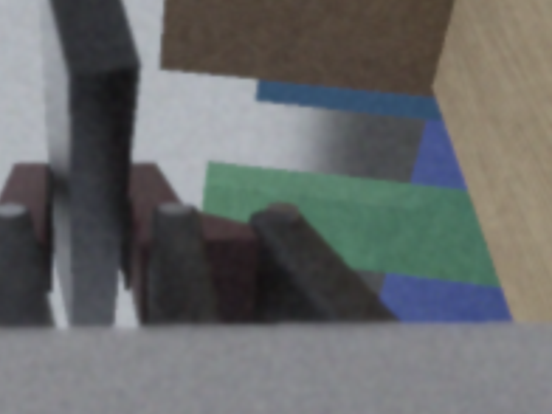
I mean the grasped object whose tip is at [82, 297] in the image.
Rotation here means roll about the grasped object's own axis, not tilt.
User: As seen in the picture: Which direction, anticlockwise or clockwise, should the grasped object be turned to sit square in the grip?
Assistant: Clockwise

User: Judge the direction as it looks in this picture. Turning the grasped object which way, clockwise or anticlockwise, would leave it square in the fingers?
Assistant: Clockwise
